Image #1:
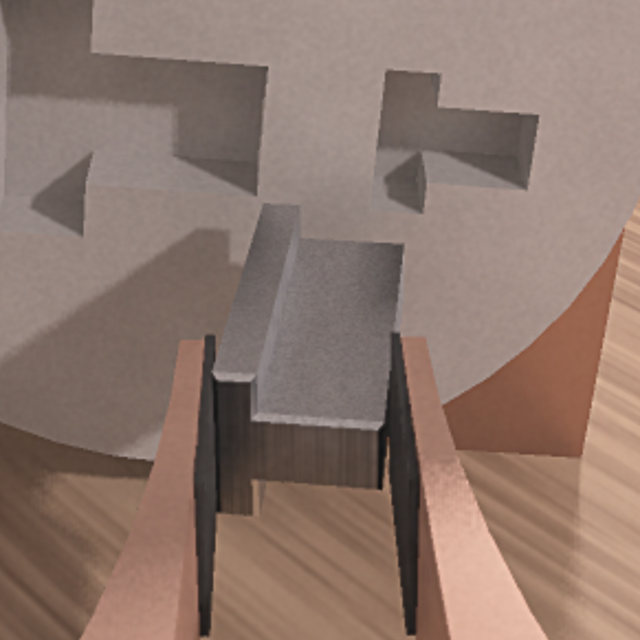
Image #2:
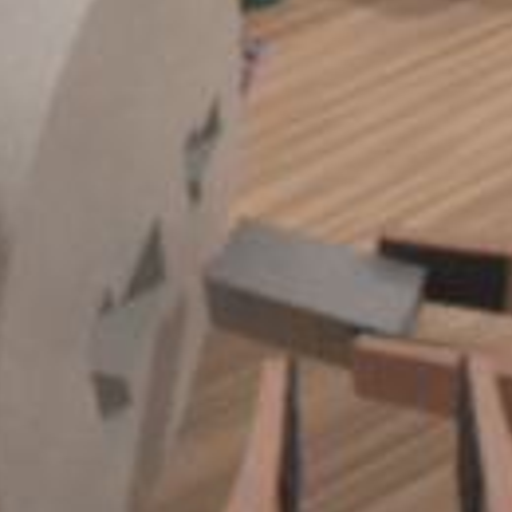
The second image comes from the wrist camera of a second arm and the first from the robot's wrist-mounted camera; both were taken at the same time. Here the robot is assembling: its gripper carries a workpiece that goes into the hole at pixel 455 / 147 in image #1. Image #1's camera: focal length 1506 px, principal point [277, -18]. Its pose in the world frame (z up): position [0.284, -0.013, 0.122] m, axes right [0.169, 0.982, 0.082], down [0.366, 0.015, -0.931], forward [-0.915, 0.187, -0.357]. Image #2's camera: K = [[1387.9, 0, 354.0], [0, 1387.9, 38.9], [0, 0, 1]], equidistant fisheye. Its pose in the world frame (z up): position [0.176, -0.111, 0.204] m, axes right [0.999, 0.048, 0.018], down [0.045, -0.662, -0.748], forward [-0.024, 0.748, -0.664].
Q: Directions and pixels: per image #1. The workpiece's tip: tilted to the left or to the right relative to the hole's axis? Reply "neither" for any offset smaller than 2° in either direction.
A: Right
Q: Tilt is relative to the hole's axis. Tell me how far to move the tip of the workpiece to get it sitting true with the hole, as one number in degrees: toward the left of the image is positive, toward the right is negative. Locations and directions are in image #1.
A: 7°
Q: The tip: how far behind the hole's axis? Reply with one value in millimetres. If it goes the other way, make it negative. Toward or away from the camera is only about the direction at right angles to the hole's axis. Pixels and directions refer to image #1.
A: +9
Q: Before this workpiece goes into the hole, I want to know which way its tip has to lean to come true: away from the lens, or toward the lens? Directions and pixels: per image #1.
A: Toward the lens
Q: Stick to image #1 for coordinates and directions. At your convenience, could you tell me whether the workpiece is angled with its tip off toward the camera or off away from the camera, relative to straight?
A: Away
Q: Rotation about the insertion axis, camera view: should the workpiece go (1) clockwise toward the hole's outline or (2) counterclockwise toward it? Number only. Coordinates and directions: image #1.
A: 1
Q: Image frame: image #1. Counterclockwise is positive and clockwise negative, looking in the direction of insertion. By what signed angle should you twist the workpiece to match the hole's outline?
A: -5°
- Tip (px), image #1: [334, 267]
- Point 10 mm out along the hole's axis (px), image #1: [466, 193]
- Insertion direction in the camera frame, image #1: [0.00, -0.36, 0.93]
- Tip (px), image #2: [223, 263]
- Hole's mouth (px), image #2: [203, 149]
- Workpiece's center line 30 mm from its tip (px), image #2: [408, 320]
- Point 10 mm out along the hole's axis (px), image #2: [266, 160]
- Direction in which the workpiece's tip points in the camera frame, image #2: [-0.94, -0.24, 0.25]
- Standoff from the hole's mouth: 6 mm
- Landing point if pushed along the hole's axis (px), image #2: [185, 256]
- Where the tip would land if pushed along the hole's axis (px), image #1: [332, 237]
